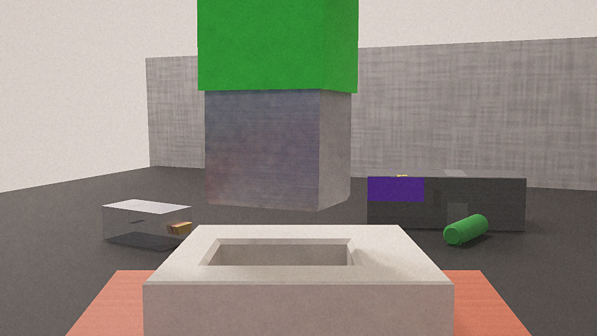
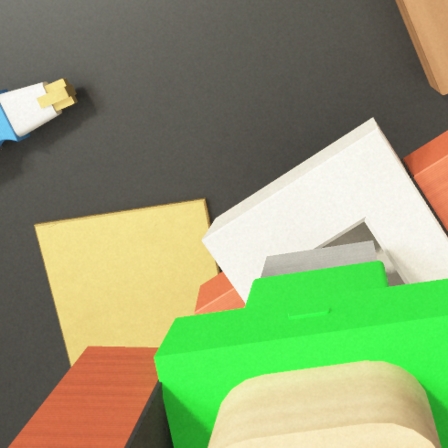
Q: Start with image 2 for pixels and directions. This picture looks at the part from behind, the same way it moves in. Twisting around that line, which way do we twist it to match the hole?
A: Counterclockwise.
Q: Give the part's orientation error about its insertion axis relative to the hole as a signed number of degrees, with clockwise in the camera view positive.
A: 24°
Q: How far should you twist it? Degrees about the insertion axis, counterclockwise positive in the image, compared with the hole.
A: +24
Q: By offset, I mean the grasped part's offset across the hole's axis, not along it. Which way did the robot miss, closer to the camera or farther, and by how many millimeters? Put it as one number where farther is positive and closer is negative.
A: -3.5 mm
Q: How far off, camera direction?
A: 3.5 mm too close to the camera.
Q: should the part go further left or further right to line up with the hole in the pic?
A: further right
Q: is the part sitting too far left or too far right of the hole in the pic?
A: too far left
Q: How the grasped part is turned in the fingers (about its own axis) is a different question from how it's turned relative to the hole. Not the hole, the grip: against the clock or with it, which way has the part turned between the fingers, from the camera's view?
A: against
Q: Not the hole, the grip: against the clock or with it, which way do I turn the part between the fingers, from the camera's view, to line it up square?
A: with
